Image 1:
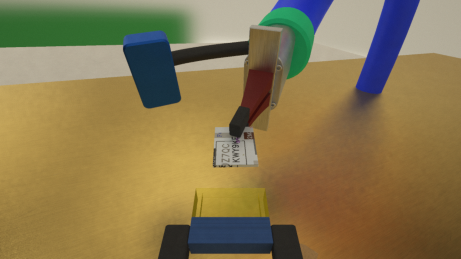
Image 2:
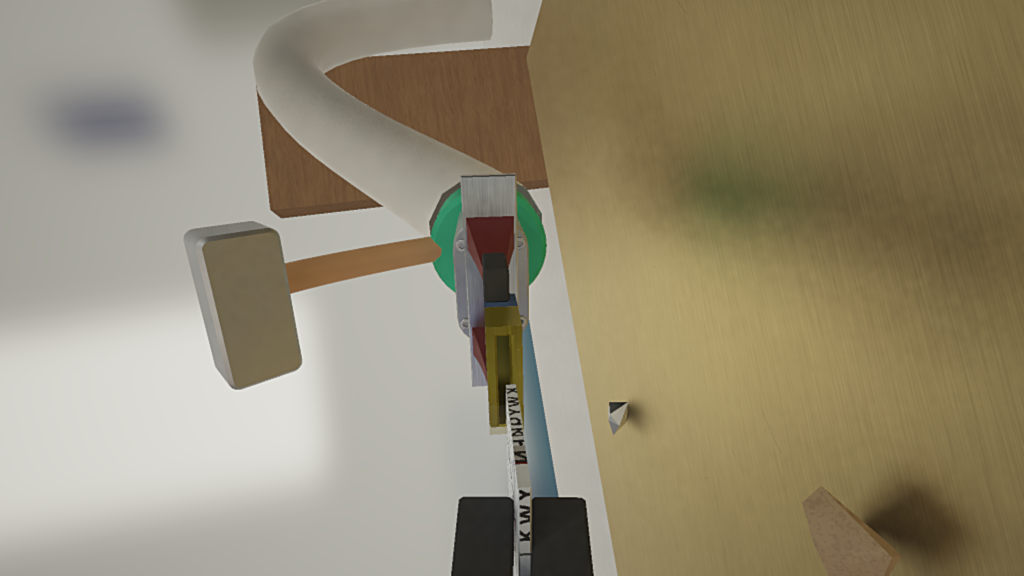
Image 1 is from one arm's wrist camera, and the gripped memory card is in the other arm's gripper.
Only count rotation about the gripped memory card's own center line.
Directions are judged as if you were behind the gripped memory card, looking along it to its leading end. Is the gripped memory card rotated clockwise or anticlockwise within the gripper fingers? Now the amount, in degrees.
0 degrees
